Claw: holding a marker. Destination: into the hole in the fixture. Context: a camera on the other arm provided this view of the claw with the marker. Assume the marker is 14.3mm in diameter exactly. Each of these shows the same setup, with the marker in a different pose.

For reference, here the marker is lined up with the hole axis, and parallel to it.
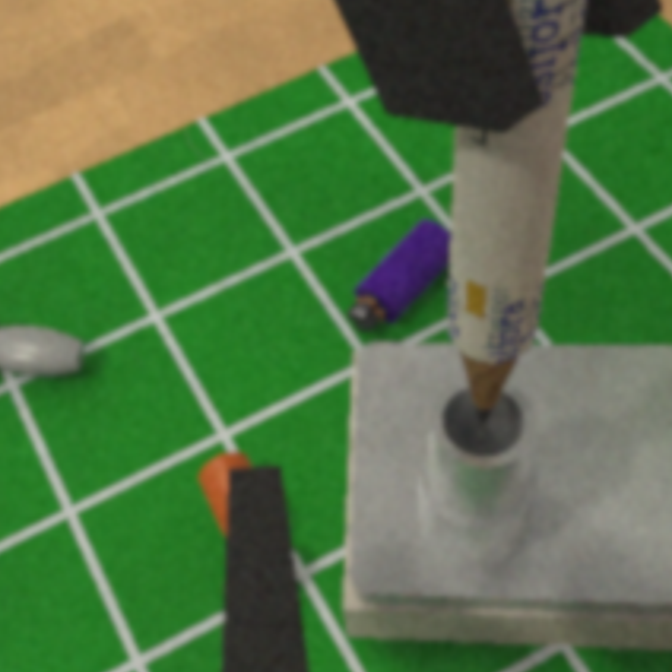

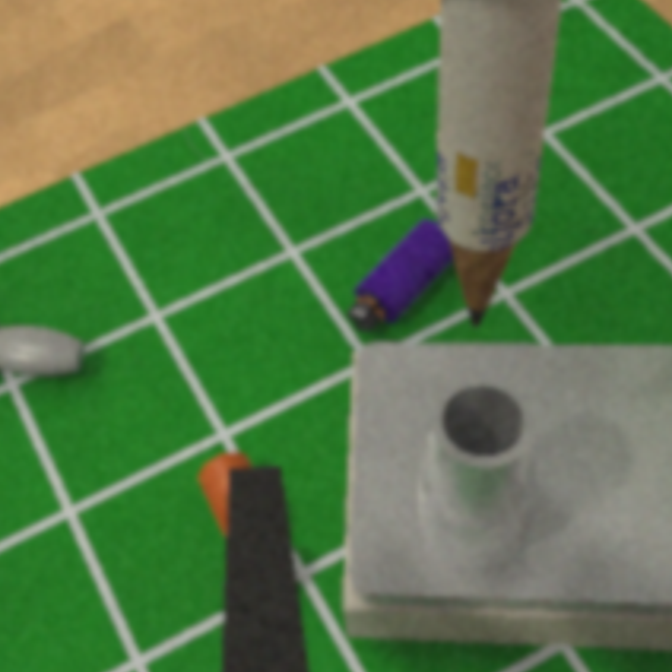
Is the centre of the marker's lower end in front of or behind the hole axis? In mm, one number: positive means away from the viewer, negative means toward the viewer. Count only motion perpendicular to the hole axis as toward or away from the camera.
5.2

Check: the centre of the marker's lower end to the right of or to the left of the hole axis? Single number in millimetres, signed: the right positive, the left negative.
-2.6

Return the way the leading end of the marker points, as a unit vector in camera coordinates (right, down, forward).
[0.10, 0.58, 0.81]

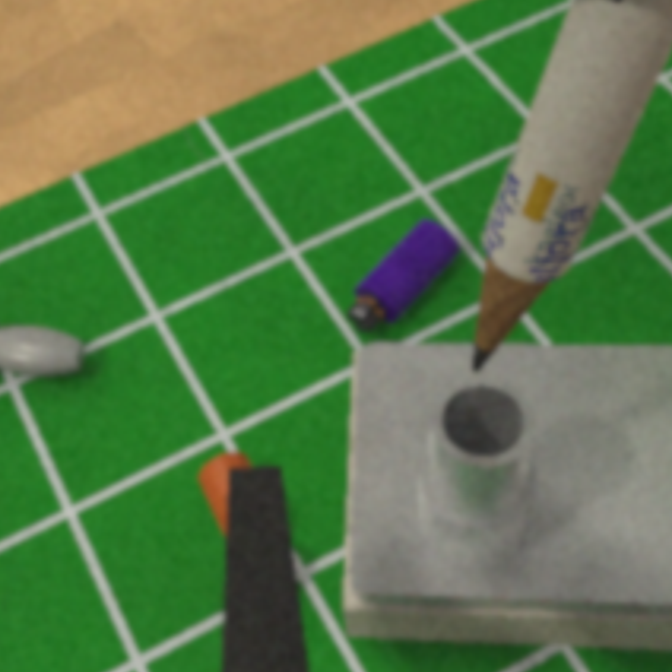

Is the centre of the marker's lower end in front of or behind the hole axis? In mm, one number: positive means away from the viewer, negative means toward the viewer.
2.6

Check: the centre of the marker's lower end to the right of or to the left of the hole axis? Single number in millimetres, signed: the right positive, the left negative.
-2.1

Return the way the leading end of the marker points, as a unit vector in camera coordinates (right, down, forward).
[-0.14, 0.68, 0.72]
